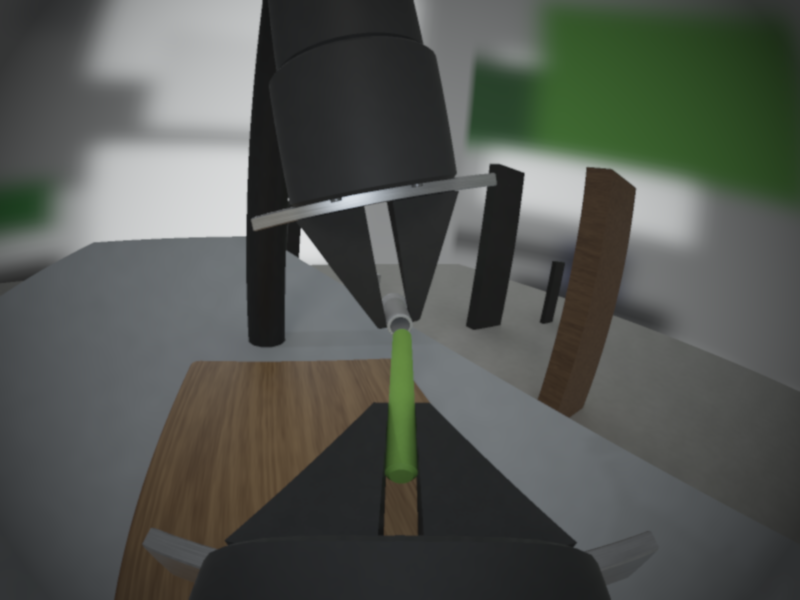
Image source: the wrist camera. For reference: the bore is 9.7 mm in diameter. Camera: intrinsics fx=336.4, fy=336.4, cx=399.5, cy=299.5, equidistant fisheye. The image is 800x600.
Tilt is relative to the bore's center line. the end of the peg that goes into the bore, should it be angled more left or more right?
left
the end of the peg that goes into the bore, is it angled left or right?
right
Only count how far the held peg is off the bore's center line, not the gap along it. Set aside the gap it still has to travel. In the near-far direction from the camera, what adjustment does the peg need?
Move it nearer the camera.
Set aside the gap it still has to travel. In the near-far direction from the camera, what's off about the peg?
It's too far from the camera.
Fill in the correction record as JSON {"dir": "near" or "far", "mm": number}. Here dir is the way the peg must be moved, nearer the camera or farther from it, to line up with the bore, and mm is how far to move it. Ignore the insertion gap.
{"dir": "near", "mm": 2.0}
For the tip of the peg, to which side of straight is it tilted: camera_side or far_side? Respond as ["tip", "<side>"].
["tip", "far_side"]
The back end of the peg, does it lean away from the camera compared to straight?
No
